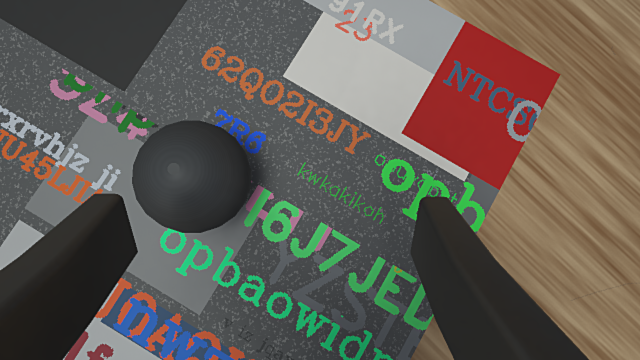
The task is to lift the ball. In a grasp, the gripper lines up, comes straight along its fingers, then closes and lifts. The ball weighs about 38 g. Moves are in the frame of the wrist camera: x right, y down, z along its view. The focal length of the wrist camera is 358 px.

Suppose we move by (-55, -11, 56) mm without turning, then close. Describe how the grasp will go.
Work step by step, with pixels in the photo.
Open fingertips: (73, 183) and (256, 184)
Their height above the table: 27 mm
Way in: clear.
The fingers overlap it by 21 mm from their tips.
Width at the pads: 48 mm
Once gripped, the pads press on it about 15° from head-on.
Weight: about 38 g
Center of mass: (194, 176)
The pads can hold that.
Answer: It's held firmly, and lifts cleanly.

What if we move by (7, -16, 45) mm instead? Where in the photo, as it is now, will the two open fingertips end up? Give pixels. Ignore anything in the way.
(207, 171) and (402, 173)

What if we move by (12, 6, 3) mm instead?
(178, 245) and (453, 246)

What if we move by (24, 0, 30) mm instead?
(240, 215) and (457, 217)

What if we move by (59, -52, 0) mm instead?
(346, 39) and (625, 44)

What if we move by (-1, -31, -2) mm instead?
(122, 112) and (411, 116)

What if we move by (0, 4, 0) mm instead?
(130, 239) and (414, 241)

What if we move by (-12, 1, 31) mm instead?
(141, 217) and (358, 219)

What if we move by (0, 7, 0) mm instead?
(130, 252) and (414, 254)
